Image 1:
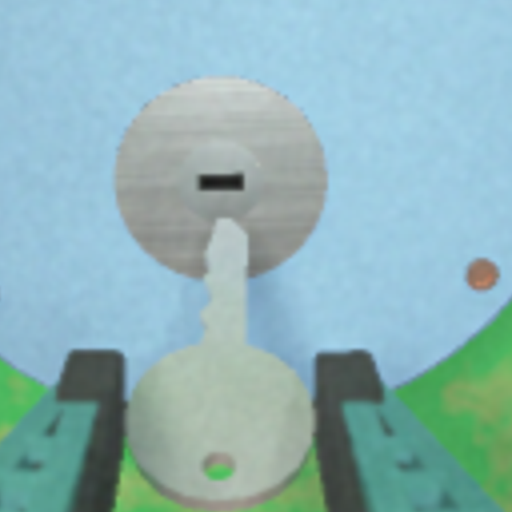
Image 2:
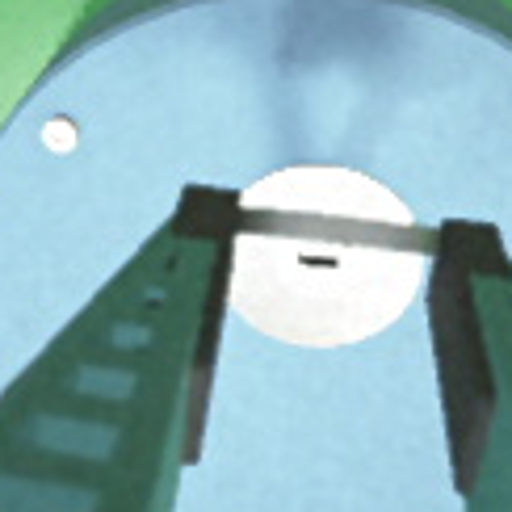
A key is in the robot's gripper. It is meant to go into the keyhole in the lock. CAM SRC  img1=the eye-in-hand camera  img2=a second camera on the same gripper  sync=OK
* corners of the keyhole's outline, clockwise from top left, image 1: (197, 174), (243, 173), (244, 189), (198, 191)
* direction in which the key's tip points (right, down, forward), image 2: [-0.12, 0.23, 0.97]
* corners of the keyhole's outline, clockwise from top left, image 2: (296, 252), (340, 256), (338, 270), (294, 266)

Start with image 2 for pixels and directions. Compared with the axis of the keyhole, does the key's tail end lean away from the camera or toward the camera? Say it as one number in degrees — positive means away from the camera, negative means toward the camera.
-30
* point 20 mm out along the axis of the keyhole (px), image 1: (219, 221)
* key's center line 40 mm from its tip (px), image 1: (219, 468)

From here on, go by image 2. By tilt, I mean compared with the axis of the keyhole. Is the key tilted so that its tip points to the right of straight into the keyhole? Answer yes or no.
no

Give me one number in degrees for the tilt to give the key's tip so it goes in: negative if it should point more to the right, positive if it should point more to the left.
-4°

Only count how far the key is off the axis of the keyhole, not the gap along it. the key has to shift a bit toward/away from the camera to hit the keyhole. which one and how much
away, 5.3 mm

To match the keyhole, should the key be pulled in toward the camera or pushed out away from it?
Pushed out
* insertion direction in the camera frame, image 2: [-0.03, -0.29, 0.96]
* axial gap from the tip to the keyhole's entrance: 3.5 mm
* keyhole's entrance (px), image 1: (220, 182)
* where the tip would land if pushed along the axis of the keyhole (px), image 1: (224, 216)
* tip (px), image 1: (224, 223)
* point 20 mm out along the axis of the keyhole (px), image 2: (316, 333)
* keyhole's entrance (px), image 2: (317, 261)
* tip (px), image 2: (318, 241)
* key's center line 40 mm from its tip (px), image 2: (344, 231)
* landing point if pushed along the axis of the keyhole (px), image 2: (318, 230)
